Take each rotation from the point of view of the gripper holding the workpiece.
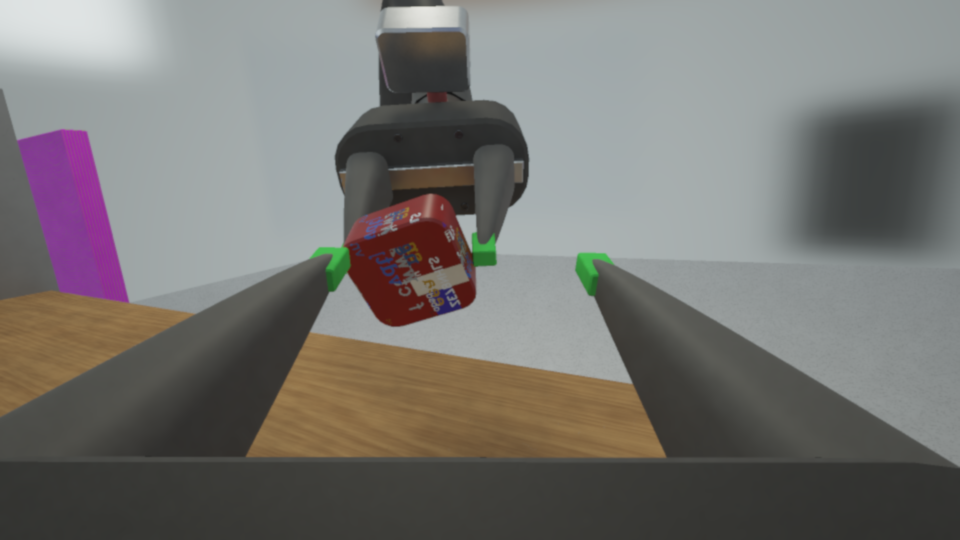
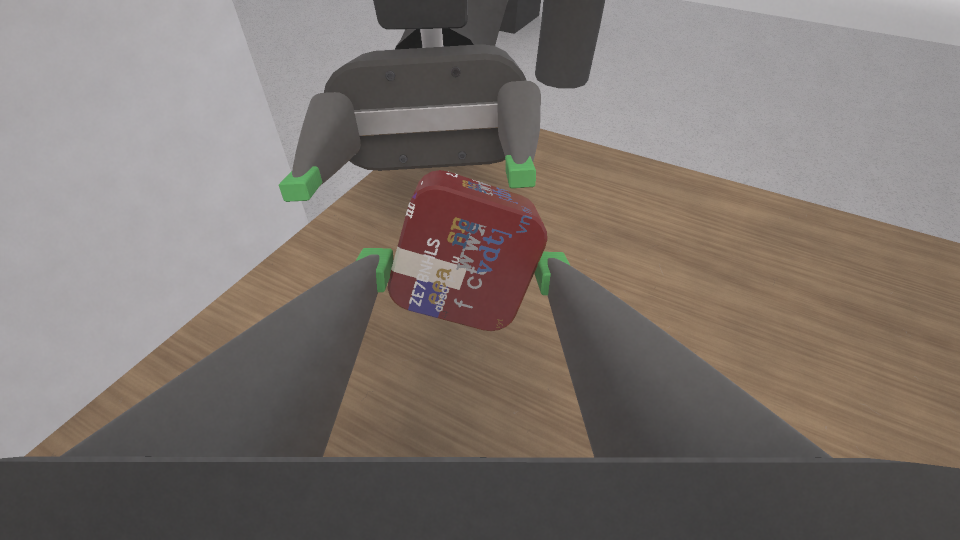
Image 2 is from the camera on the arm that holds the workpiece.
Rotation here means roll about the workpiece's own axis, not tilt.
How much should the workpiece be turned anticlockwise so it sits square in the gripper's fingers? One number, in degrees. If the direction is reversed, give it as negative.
16
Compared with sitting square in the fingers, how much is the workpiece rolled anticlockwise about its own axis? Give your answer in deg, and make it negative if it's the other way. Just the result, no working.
-16
